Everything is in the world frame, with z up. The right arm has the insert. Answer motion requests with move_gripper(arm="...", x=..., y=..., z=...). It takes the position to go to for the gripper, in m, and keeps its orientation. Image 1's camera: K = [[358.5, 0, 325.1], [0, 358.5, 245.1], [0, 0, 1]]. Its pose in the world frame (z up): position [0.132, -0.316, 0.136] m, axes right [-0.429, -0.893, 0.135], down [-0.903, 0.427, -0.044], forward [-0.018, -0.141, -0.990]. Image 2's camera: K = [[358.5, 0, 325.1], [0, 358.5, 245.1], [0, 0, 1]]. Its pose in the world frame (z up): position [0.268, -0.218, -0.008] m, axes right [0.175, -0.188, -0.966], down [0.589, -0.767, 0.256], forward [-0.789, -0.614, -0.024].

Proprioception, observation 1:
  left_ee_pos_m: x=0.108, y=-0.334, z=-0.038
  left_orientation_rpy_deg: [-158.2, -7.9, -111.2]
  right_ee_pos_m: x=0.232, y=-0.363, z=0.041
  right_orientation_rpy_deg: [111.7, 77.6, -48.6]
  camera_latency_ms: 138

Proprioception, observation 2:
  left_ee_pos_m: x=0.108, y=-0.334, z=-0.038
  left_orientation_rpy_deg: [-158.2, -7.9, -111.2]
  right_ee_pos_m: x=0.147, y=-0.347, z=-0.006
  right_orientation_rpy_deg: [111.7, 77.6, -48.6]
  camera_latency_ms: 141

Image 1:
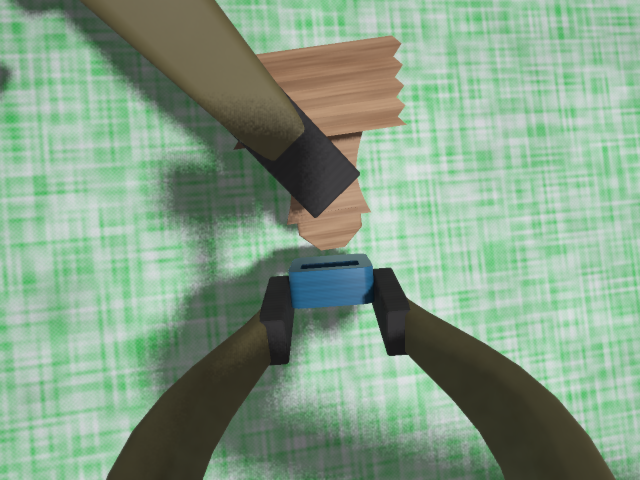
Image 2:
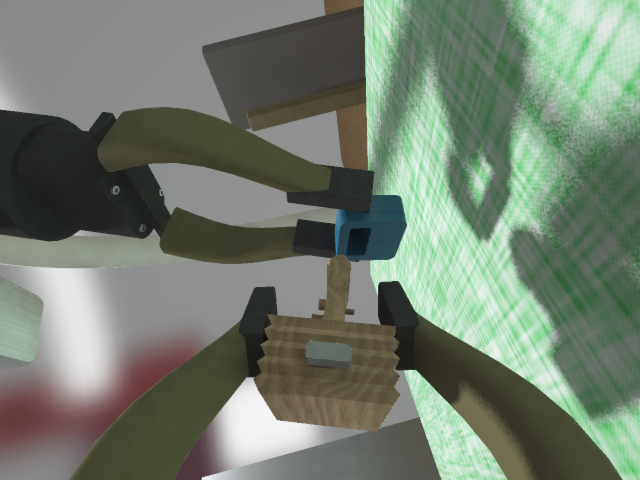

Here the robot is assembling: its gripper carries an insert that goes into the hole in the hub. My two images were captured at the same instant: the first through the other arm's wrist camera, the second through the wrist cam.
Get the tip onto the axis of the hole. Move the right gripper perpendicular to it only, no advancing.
move_gripper(arm="right", x=0.149, y=-0.347, z=-0.016)

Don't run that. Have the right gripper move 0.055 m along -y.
move_gripper(arm="right", x=0.147, y=-0.402, z=-0.006)

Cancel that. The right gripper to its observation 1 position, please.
move_gripper(arm="right", x=0.232, y=-0.363, z=0.041)

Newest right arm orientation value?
[111.7, 77.6, -48.6]
